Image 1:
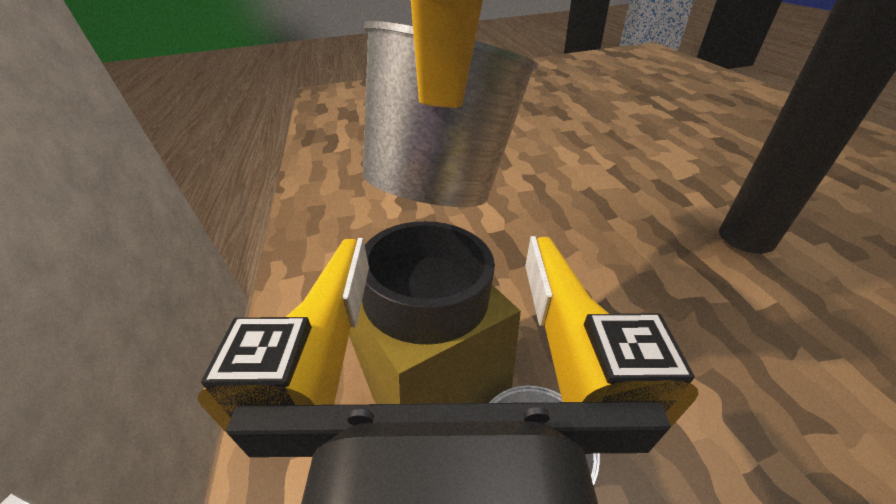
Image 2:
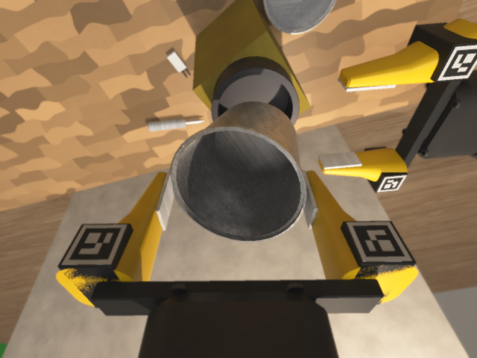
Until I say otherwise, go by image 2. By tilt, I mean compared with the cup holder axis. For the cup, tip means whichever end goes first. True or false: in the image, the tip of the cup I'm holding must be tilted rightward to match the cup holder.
False
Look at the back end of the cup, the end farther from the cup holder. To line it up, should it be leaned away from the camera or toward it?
Away
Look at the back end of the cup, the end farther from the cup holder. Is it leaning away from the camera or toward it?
Toward it
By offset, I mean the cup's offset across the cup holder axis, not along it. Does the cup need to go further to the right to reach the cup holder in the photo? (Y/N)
Y
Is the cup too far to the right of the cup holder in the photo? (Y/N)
N
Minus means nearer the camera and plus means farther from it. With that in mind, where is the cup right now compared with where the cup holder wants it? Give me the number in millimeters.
+1.0 mm
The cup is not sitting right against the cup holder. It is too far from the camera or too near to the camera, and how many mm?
Too far from the camera, by 1.0 mm.
